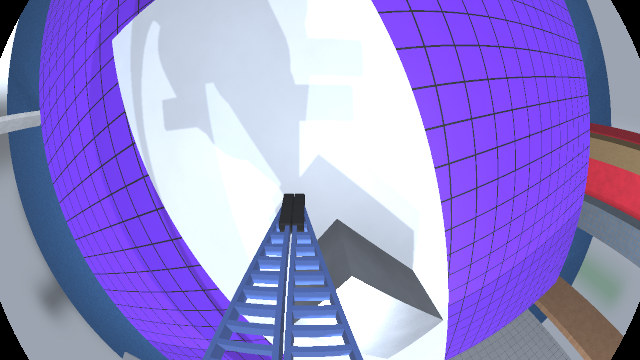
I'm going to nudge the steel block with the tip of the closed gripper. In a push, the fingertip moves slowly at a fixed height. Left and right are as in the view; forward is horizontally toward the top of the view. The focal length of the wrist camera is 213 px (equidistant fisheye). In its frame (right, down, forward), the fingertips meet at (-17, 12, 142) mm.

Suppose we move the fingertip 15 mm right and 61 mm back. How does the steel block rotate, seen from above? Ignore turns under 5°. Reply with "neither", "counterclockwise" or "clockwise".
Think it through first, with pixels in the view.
The push goes from (294, 198) to (317, 269).
In the view, it goes mostly down.
The center of mass is at (365, 296). Projected to the push's height, it's at (358, 275).
The push's line passes left of the center of mass.
Pushing down, left of the center of mass, turns it counterclockwise.
Answer: counterclockwise

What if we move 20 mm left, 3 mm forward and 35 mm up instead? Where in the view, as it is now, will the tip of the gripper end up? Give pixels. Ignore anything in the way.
(253, 216)
